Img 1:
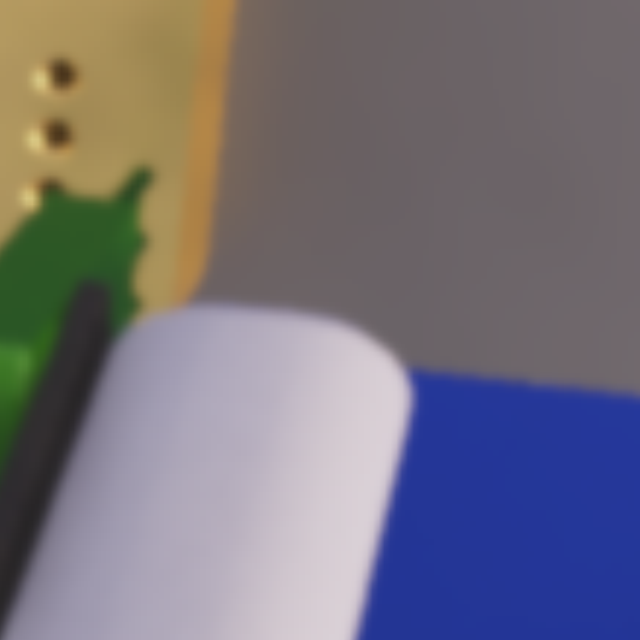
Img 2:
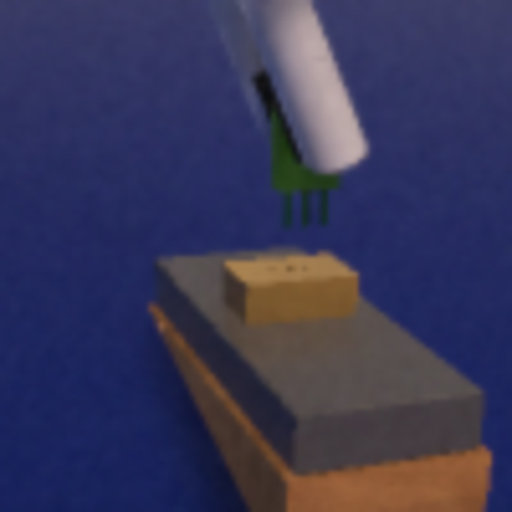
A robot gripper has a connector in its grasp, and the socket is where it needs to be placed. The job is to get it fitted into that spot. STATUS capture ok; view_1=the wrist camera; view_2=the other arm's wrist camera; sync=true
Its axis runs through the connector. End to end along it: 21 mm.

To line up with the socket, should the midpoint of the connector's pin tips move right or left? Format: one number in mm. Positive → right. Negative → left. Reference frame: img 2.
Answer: -3

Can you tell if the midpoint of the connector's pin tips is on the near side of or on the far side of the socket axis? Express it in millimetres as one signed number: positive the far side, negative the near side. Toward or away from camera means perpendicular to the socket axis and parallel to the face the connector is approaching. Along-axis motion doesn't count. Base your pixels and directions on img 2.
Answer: -7
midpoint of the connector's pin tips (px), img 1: [135, 240]
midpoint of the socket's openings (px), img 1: [53, 137]
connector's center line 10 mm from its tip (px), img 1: [63, 337]
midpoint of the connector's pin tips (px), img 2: [304, 226]
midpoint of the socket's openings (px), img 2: [289, 268]
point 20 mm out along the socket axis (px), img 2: [292, 164]
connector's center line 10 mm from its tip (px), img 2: [305, 171]
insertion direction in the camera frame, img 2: [0.01, 0.97, 0.25]
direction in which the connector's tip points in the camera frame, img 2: [0.01, 0.98, 0.21]
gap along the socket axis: 10 mm
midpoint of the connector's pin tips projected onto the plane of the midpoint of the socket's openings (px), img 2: [303, 280]
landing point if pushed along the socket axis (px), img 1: [190, 155]

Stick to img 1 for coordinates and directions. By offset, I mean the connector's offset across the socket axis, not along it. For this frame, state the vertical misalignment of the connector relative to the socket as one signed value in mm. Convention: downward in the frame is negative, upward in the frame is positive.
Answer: -1 mm

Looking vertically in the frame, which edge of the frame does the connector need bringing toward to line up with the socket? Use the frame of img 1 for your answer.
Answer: The top edge

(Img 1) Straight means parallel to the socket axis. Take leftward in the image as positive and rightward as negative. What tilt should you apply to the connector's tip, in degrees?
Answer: 2°
